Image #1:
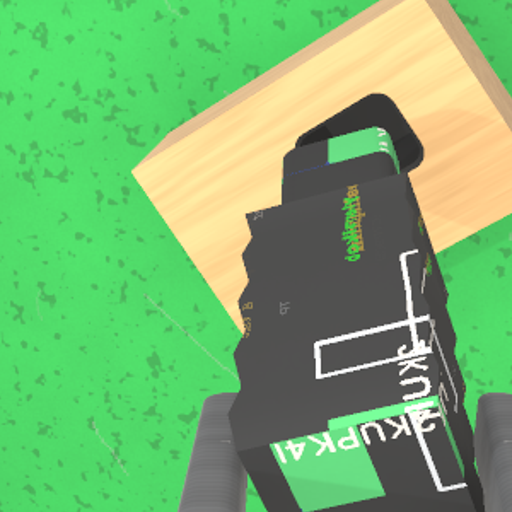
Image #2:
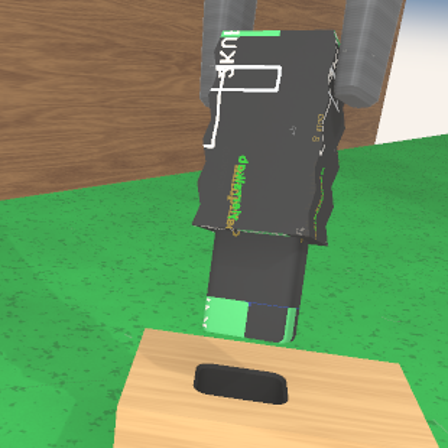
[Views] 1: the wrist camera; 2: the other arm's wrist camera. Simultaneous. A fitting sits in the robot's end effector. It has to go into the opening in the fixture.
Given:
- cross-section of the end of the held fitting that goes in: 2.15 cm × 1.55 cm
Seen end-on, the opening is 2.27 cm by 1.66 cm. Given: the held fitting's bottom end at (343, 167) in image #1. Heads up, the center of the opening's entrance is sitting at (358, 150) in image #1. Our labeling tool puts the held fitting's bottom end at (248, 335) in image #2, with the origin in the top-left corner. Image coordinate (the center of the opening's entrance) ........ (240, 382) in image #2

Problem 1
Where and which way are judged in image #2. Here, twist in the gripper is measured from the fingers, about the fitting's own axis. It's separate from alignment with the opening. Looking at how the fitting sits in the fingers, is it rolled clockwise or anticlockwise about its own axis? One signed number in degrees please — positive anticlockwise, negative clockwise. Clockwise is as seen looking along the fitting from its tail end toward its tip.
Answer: 18
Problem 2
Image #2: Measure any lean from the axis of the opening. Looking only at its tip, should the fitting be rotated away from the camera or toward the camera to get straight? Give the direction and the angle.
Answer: Away from the camera, 18°
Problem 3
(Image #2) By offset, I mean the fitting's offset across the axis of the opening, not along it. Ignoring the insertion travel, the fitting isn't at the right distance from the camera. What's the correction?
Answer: Move it farther from the camera.
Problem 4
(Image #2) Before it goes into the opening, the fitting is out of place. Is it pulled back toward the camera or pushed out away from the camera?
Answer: Pulled back
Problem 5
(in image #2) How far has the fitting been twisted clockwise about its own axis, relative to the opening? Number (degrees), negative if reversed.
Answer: 18
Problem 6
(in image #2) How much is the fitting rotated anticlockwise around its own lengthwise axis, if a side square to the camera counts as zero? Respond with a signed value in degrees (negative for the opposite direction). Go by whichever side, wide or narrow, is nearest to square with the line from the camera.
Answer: -14
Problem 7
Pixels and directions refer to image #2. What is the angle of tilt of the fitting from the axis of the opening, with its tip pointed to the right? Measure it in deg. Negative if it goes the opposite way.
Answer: 1
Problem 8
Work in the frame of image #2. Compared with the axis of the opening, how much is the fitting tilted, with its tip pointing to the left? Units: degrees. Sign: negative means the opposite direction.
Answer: -1
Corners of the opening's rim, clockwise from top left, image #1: (293, 144), (381, 91), (425, 157), (336, 208)
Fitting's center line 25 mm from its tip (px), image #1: (349, 253)
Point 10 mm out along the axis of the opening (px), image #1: (352, 167)
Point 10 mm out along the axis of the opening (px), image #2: (246, 348)
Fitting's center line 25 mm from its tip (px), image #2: (262, 237)
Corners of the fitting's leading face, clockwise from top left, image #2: (201, 330), (219, 329), (294, 340), (282, 343)
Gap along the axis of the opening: 14.5 mm
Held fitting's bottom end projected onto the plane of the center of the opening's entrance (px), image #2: (240, 386)
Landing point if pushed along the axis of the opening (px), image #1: (353, 143)
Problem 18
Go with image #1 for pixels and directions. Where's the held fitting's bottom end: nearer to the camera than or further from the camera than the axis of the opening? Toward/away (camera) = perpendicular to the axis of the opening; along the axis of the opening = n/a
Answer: Nearer
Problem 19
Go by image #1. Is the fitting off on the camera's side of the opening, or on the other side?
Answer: the camera's side
